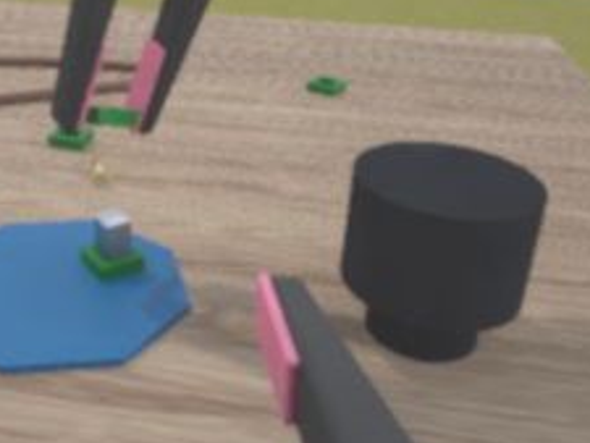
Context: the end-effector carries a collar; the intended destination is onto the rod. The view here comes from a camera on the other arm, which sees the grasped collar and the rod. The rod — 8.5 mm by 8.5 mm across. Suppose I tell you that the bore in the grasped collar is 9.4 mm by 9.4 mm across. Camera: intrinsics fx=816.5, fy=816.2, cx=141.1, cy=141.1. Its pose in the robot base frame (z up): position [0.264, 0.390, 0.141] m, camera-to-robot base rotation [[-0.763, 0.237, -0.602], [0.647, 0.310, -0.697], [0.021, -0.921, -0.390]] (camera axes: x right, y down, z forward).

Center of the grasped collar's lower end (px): (102, 124)
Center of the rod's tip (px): (112, 213)
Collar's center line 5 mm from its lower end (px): (103, 107)
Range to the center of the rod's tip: 25.3 cm
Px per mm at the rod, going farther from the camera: 1.5
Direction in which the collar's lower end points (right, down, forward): [-0.09, 0.99, 0.07]
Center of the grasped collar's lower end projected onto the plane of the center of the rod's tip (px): (102, 207)
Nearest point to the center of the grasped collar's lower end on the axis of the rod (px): (113, 128)

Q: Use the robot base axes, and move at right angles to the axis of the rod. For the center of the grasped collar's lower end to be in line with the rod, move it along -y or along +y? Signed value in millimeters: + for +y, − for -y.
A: +5

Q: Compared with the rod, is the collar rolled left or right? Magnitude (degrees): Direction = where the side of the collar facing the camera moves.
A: Right, 9°

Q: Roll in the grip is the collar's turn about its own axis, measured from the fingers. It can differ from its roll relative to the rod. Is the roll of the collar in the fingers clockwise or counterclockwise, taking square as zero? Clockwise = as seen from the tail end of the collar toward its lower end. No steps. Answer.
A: Counterclockwise

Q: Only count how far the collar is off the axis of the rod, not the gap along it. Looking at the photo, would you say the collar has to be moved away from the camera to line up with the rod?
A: No

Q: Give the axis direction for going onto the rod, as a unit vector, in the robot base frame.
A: [0.00, 0.00, -1.00]

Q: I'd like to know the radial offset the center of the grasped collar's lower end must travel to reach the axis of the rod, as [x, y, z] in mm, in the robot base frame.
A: [-0.3, 4.9, 0.0]

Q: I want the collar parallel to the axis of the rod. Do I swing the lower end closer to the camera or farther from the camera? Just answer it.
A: Farther

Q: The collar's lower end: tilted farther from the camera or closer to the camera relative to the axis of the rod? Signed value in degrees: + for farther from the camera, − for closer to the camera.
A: -19

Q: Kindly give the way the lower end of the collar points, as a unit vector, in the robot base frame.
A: [0.26, 0.20, -0.94]

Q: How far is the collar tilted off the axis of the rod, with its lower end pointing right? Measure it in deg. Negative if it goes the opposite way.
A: -5
